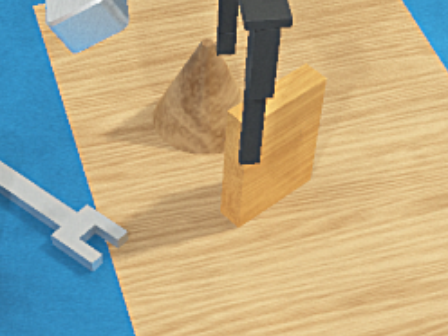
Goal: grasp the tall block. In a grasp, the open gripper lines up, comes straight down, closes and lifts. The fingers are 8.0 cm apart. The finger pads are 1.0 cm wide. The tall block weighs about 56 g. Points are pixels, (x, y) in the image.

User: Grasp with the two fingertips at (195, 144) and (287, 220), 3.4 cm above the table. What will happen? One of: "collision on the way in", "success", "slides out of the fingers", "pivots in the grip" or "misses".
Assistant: success
